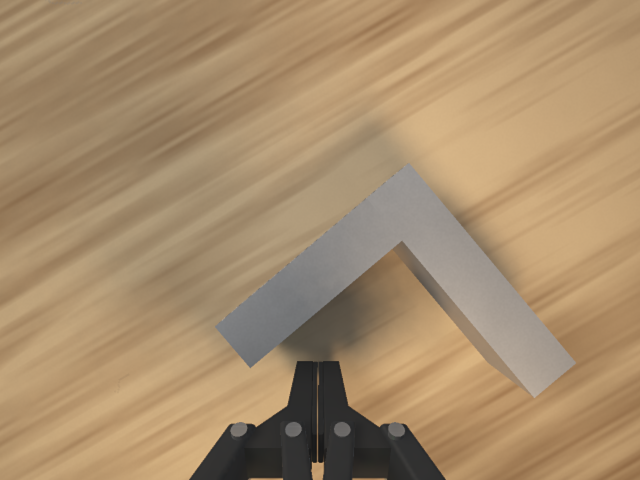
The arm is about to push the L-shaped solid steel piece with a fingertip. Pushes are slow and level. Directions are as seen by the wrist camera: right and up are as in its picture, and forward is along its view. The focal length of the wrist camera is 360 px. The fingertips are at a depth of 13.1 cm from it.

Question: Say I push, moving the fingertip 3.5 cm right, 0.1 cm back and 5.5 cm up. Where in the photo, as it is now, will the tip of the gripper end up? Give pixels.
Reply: [415, 222]

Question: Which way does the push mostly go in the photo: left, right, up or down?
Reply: up

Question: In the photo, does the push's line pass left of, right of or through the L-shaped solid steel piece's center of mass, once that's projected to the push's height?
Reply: Through it

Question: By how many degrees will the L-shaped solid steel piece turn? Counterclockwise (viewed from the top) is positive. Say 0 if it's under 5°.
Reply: 0

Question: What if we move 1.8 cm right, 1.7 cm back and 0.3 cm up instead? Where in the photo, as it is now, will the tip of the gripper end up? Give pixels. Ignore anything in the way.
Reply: [375, 384]
